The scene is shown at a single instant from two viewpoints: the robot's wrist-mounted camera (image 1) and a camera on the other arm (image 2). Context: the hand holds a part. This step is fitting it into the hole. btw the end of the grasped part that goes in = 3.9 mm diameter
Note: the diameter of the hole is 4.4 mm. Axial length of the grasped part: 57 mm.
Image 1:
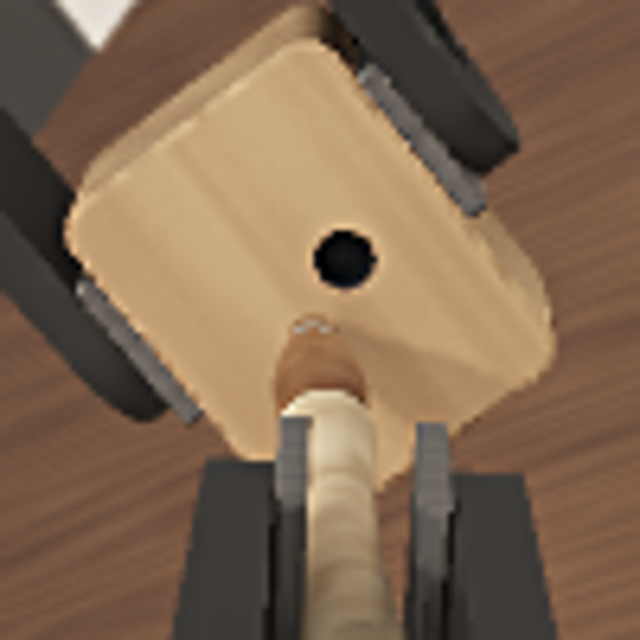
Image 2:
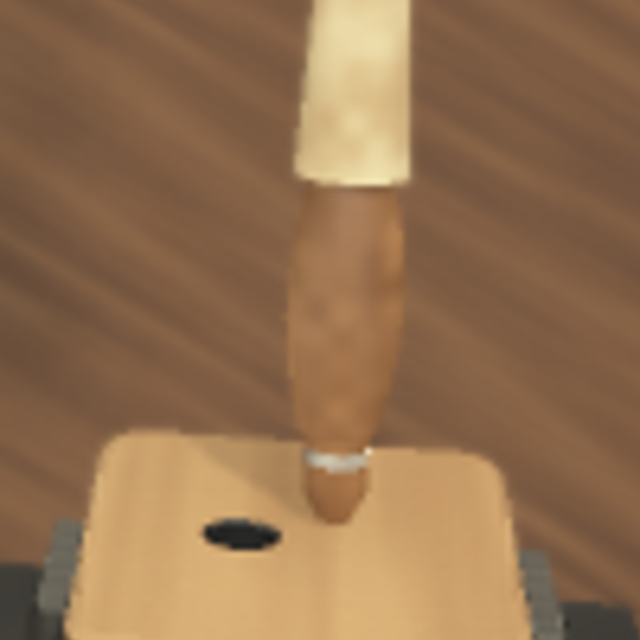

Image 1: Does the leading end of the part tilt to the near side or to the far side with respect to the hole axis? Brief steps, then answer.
Leading end at (311, 330)
50 mm back along its center line: (349, 617)
If it were straight, that would be at (298, 581)
The difference has a component of 35.0 px to the far side
At about 15.48 px/mm, that's 35.0 / 15.48 = 2.3 mm
Its rear end leans asin(2.3 / 50) = 3° that way, so its leading end points to the near side
=> Near side
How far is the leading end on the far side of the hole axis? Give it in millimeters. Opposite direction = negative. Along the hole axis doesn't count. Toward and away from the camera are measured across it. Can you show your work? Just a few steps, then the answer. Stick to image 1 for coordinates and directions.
Image 1: leading end at (311, 330), hole at (344, 260)
Image 2: leading end at (333, 518), hole at (241, 534)
Let g be the gap along the axis, d the offset away from image 1's camera, and s the offset to the right in image 1
s ≈ -2.4 mm
In image 1 it looks 5.5 mm out along the axis: 0.28 g + 0.96 d + 0.02 s = 5.5
In image 2 it looks 1.3 mm out along the axis: 0.92 g + 0.3 d + 0.25 s = 1.3
Solving: g = 0.2 mm, d = 5.7 mm
=> 5.7
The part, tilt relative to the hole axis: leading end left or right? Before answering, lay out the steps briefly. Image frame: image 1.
Leading end at (311, 330)
50 mm back along its center line: (349, 617)
If it were straight, that would be at (298, 581)
The difference has a component of 53.1 px right
At about 16.66 px/mm, that's 53.1 / 16.66 = 3.2 mm
Its rear end leans asin(3.2 / 50) = 4° that way, so its leading end points left
=> Left
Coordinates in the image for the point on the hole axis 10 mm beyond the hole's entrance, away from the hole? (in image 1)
(344, 297)
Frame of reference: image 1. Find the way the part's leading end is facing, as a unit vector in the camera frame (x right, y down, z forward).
[-0.04, -0.30, 0.95]
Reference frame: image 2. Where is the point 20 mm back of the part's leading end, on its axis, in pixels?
(350, 194)
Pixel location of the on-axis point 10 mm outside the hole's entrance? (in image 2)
(251, 376)
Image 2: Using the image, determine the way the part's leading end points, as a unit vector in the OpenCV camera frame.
[-0.04, 0.97, 0.24]
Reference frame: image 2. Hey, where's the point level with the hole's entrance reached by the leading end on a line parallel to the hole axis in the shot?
(333, 522)
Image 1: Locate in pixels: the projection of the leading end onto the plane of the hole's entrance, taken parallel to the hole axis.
(311, 329)
